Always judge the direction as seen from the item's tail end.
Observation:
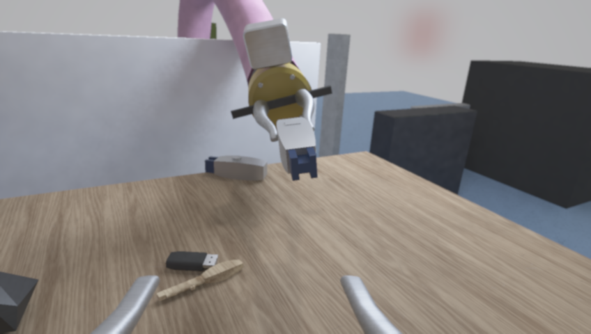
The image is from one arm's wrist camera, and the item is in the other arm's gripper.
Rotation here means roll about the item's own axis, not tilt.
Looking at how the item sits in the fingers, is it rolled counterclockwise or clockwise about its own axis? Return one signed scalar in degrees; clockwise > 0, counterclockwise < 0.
-8.1

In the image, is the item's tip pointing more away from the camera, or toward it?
toward
